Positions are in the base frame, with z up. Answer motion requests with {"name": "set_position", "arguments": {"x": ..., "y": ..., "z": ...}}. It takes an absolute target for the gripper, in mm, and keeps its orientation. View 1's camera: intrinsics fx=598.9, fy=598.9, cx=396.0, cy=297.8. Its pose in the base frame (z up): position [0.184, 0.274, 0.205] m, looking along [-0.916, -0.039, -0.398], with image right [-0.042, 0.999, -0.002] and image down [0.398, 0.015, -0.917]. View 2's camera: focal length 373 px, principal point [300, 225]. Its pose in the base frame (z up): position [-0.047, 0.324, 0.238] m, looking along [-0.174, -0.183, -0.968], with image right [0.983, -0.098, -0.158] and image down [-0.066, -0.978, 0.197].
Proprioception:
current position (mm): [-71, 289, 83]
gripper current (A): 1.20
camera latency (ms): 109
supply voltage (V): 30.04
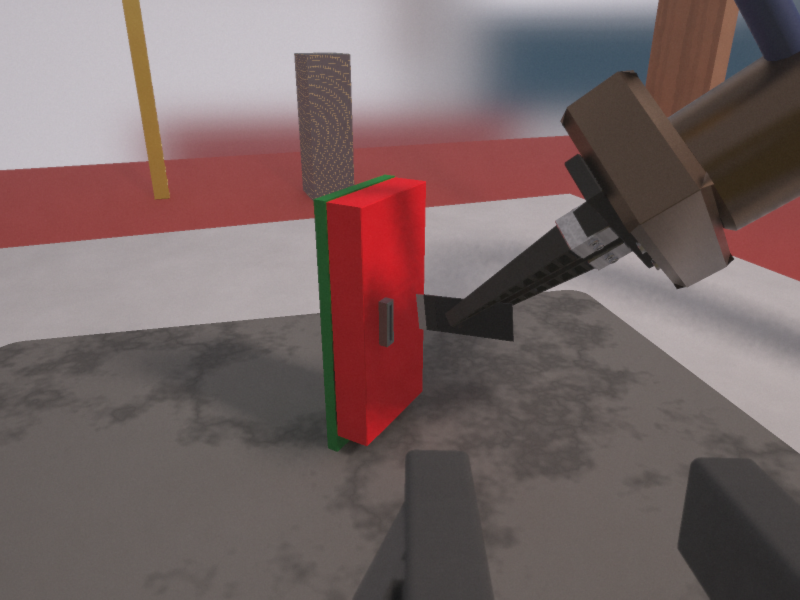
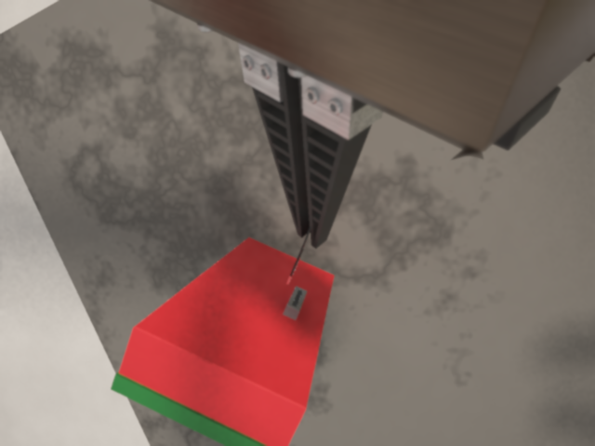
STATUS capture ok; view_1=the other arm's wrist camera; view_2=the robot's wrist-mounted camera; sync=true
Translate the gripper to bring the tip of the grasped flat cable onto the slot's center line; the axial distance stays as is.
{"name": "set_position", "arguments": {"x": -65, "y": 286, "z": 76}}

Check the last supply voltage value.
30.04 V

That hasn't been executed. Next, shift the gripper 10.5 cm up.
{"name": "set_position", "arguments": {"x": -71, "y": 289, "z": 188}}
